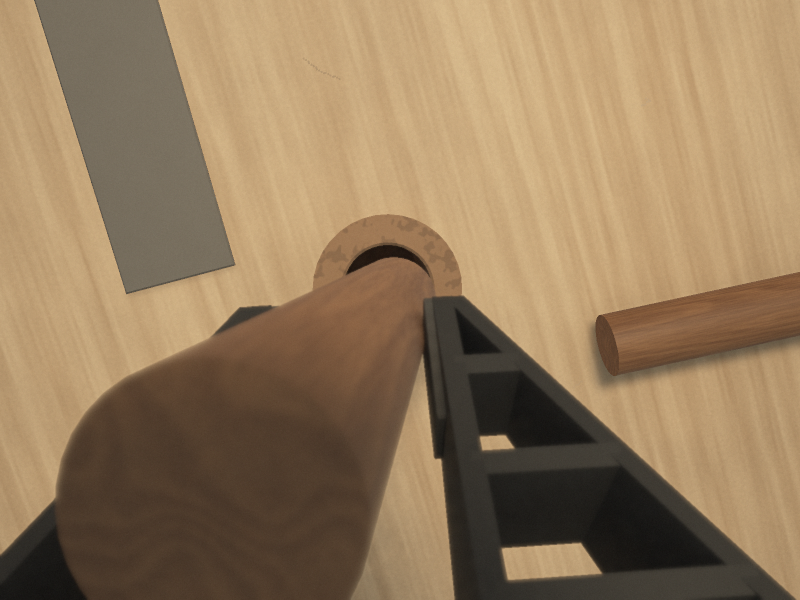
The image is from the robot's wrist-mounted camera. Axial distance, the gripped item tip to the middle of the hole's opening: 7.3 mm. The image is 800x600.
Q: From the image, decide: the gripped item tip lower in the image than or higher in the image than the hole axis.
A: lower
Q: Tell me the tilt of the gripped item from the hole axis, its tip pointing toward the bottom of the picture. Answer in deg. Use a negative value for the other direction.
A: 0.2
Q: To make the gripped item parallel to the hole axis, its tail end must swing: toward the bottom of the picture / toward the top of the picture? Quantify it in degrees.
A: down, 0.2°
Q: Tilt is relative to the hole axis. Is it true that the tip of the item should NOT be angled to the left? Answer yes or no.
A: no
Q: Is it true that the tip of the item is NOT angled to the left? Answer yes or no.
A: yes
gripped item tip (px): [394, 299]
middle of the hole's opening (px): [387, 289]
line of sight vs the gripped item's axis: 8.1°
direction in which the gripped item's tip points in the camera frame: [0.08, -0.11, 0.99]
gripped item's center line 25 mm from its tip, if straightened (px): [400, 319]
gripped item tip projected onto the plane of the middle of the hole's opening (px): [392, 295]
